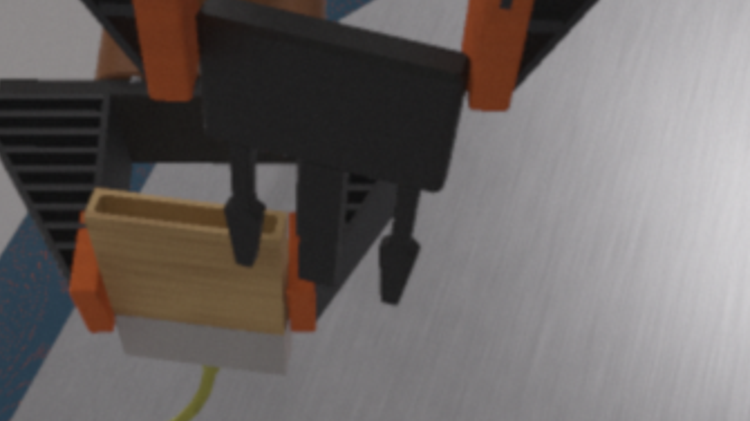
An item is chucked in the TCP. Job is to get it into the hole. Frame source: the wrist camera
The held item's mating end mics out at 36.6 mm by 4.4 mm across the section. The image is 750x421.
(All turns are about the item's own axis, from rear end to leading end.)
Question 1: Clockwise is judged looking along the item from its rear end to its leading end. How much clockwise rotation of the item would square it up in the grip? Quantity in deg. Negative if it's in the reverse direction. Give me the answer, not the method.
-16

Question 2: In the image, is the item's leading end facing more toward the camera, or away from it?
away
